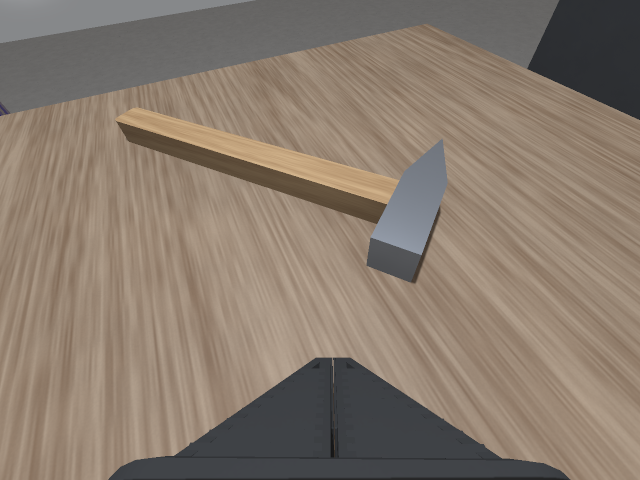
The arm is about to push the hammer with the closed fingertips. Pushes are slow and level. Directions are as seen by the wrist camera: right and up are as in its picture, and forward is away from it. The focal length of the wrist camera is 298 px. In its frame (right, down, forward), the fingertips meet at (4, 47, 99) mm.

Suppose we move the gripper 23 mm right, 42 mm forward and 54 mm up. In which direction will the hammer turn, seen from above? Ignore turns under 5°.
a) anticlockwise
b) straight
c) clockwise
b
